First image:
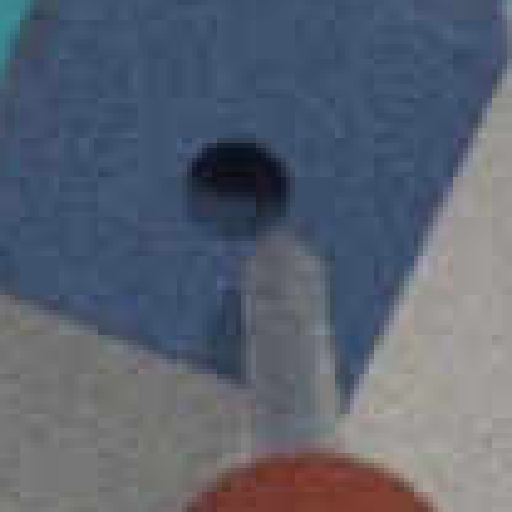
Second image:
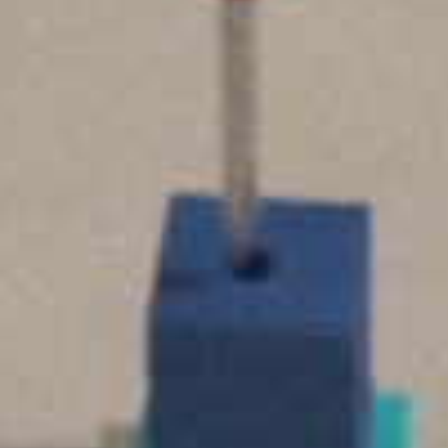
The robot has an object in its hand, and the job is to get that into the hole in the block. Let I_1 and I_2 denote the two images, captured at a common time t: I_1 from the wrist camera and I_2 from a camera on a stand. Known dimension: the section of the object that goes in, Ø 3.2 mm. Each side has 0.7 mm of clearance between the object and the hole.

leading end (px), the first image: (279, 236)
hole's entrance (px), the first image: (236, 191)
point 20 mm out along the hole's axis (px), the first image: (230, 377)
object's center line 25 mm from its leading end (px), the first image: (299, 489)
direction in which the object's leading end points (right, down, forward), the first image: [-0.06, -0.36, 0.93]
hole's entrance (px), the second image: (249, 264)
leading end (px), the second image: (241, 261)
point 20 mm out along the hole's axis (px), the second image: (244, 80)
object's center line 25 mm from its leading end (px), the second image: (238, 32)
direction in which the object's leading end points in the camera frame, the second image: [0.03, 0.87, 0.49]
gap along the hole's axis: 2 mm
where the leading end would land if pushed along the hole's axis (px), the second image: (241, 280)
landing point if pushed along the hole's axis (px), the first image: (279, 219)
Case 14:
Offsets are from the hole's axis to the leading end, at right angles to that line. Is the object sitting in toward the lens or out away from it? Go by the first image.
out
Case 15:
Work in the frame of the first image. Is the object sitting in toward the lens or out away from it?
out
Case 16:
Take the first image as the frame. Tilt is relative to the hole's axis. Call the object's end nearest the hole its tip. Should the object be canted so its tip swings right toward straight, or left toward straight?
Right
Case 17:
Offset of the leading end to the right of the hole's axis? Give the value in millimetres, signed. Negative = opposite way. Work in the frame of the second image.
-1
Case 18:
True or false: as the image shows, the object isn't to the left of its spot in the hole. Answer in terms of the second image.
False
